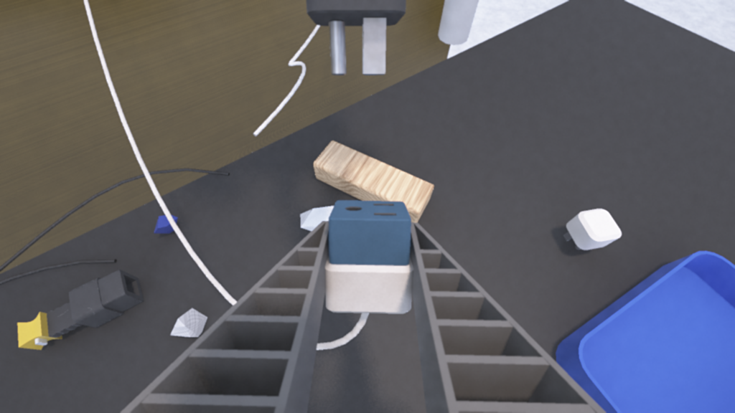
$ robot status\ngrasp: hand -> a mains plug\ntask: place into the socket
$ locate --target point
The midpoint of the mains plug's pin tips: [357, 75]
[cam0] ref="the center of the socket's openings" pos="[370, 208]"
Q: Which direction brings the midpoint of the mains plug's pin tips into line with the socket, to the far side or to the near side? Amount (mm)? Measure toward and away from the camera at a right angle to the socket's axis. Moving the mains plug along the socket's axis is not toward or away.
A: 0.5 mm to the far side

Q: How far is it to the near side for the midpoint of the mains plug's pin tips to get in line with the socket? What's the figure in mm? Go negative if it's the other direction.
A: -0.5

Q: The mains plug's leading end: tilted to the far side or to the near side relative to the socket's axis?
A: Far side

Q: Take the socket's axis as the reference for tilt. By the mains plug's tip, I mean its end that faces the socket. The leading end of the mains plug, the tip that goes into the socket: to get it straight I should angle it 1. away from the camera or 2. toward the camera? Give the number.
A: 2

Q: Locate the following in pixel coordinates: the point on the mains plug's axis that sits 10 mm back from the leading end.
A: [356, 39]

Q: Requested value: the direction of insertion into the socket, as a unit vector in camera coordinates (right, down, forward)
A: [-0.01, 0.97, 0.26]

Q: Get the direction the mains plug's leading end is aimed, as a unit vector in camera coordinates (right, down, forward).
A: [0.01, 0.92, 0.40]

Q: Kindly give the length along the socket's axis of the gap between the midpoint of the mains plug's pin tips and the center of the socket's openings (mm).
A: 44.4

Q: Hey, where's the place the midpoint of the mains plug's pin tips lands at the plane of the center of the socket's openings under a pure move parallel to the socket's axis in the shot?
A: [356, 209]
